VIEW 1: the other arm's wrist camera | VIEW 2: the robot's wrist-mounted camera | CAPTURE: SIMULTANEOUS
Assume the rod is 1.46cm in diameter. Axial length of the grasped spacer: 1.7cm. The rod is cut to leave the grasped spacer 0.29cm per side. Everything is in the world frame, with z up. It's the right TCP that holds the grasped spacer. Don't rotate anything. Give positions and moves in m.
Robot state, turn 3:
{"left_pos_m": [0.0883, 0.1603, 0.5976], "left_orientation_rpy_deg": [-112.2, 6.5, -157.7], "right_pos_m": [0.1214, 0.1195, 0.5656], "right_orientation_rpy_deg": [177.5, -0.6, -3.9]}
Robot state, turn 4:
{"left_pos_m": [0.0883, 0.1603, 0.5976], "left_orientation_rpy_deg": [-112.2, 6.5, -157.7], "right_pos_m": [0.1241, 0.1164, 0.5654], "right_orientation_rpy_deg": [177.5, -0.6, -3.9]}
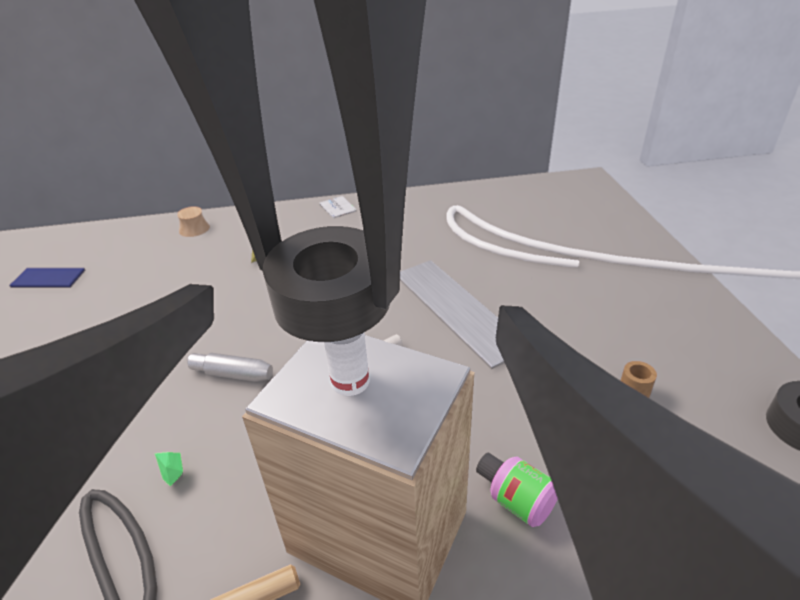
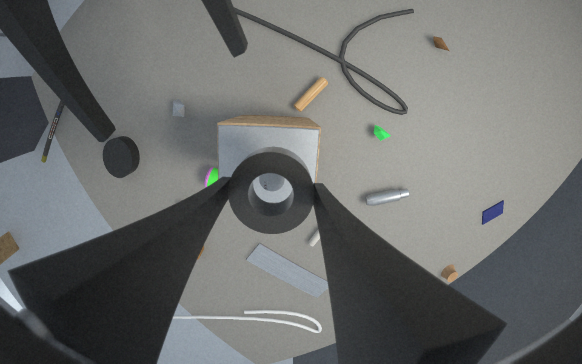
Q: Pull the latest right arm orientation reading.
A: [177.5, -0.6, -3.9]
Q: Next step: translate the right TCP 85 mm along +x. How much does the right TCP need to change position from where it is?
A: [0.0850, 0.0000, 0.0000]
